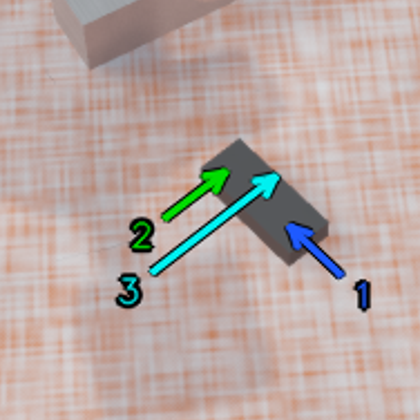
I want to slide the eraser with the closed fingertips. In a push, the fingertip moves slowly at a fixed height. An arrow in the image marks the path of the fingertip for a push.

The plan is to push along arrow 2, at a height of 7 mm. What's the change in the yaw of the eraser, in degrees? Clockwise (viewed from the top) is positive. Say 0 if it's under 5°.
27
